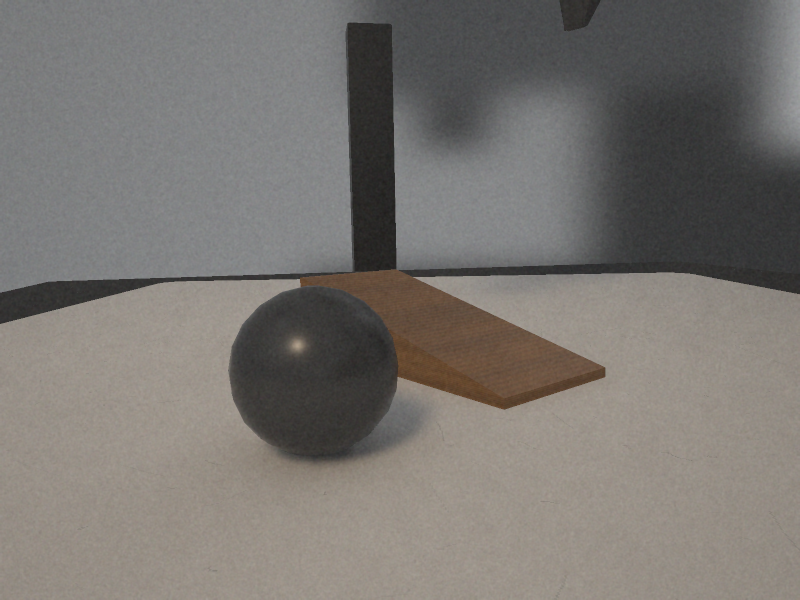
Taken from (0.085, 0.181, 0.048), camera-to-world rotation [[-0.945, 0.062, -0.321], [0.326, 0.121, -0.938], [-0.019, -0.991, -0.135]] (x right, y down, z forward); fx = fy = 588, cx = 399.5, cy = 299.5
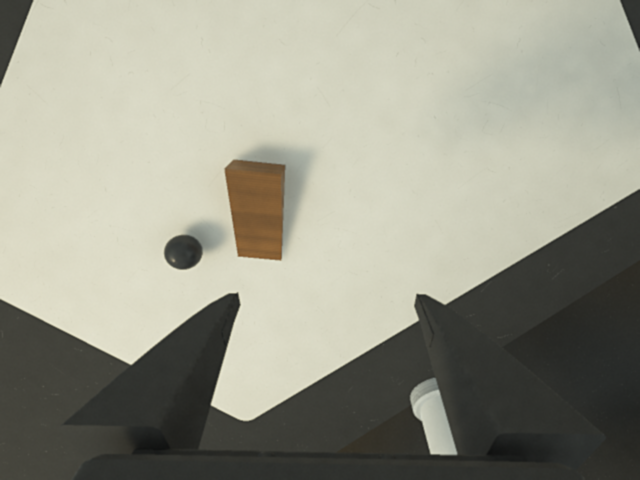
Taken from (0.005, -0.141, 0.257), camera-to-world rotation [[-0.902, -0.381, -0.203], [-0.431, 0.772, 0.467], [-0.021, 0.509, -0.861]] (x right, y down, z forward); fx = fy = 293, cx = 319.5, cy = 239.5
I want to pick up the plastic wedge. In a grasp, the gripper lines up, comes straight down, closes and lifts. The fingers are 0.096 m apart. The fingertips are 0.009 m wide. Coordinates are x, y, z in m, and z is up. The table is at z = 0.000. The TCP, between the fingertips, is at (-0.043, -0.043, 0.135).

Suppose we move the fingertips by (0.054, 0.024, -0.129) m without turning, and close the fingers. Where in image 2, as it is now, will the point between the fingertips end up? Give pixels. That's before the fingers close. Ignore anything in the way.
(263, 201)

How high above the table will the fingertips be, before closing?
0.006 m

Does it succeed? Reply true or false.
true
